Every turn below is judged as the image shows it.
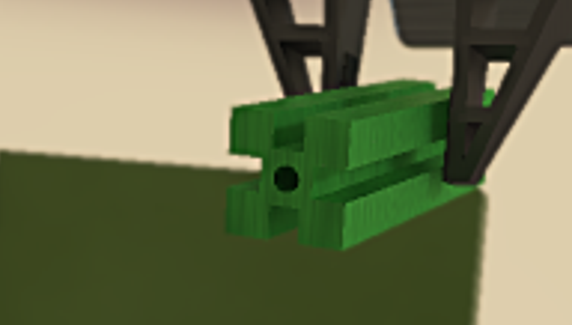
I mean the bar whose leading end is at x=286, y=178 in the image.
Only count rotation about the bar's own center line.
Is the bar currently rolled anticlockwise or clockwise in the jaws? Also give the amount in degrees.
clockwise, 5°
